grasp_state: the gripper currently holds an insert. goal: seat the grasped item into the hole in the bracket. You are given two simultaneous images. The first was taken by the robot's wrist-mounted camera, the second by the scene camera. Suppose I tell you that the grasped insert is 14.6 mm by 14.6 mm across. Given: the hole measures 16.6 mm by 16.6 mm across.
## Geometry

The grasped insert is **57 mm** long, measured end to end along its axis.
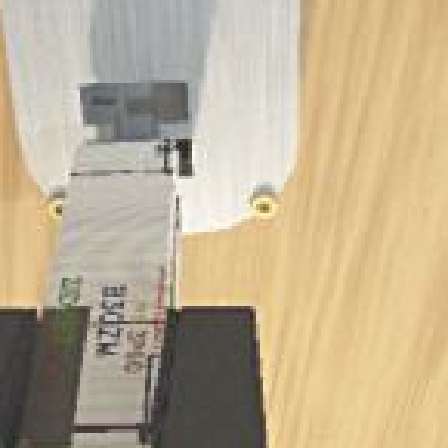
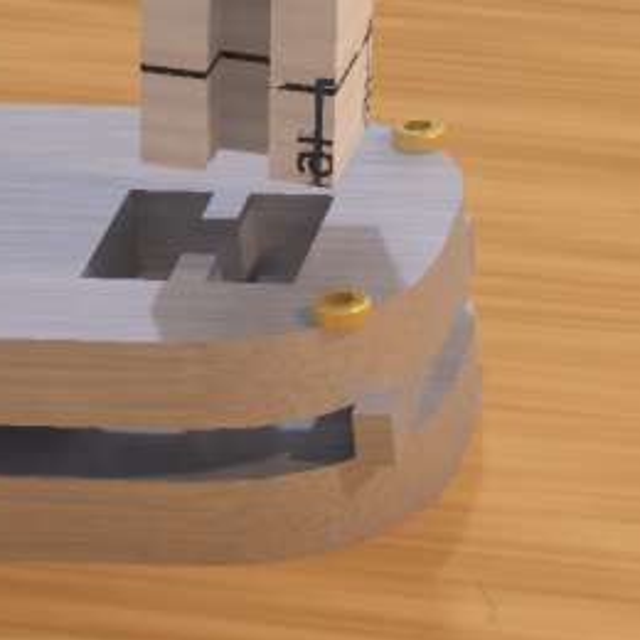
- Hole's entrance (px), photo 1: [136, 131]
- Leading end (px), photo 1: [130, 183]
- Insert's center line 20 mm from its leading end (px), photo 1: [119, 269]
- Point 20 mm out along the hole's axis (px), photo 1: [118, 196]
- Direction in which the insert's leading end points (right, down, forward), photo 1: [-0.05, -0.68, 0.73]
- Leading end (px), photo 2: [257, 141]
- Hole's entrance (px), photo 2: [209, 235]
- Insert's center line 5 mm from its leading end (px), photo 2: [258, 80]
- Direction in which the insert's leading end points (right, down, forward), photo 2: [-0.12, 0.85, 0.52]
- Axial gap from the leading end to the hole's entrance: 8.1 mm
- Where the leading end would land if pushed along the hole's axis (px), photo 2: [267, 238]
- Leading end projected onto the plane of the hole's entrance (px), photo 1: [137, 158]

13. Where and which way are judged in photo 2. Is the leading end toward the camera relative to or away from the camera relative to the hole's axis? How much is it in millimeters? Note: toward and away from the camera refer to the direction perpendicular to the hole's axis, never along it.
1.4 mm toward

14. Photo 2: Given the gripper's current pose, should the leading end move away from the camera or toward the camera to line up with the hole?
Away

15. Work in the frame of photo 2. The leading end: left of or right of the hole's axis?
Right

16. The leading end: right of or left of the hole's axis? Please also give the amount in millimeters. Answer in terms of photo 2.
4.4 mm right

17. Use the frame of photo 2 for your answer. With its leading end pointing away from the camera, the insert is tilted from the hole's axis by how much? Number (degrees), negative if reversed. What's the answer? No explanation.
-1

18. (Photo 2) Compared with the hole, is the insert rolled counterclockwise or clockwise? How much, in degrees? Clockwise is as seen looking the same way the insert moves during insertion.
0°

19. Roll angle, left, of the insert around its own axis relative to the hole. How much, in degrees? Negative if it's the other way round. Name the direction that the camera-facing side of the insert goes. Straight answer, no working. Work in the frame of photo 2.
0

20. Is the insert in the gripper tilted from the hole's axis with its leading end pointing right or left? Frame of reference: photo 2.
Left

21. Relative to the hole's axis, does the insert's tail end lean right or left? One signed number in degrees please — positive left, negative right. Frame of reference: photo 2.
-7

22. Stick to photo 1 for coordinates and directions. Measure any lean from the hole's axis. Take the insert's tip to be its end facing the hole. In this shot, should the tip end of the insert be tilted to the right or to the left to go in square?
It should be tilted to the right.

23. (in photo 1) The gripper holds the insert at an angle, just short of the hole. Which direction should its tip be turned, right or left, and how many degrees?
Right, 5 degrees
